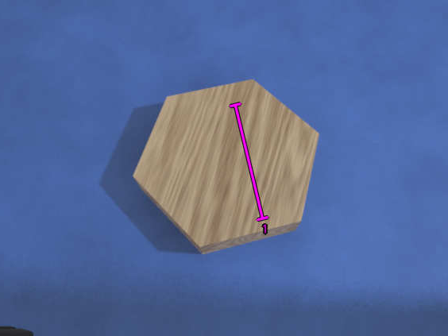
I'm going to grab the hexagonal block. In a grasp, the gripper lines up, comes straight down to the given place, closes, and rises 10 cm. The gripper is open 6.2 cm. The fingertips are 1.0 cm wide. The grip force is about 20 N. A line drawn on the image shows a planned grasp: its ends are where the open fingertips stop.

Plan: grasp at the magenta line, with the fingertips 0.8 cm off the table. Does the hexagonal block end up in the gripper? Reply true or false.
false
